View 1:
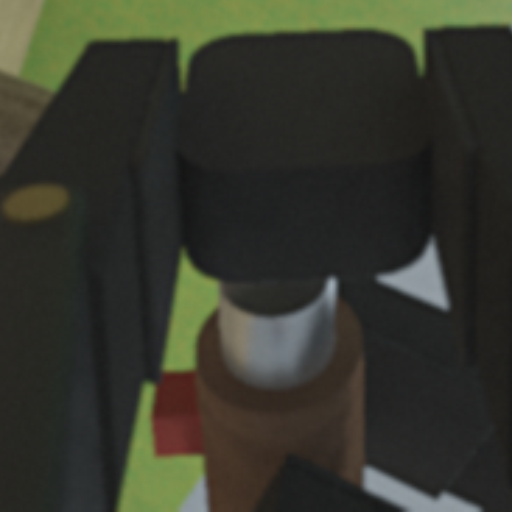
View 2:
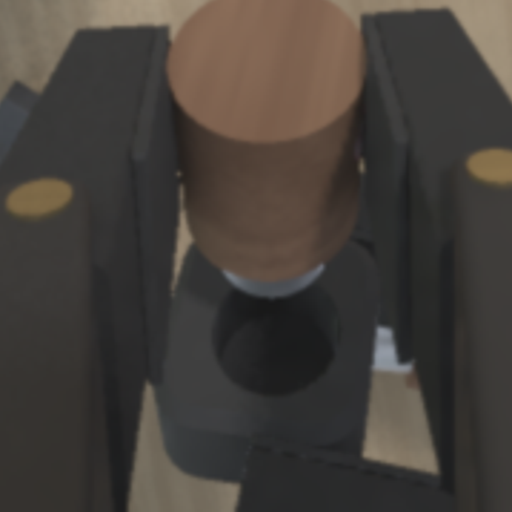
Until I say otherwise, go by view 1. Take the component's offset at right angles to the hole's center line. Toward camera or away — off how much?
1.3 mm away from the camera.
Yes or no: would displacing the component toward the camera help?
Yes
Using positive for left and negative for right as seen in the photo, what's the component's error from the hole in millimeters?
+5.5 mm
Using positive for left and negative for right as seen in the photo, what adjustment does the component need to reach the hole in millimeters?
-5.5 mm
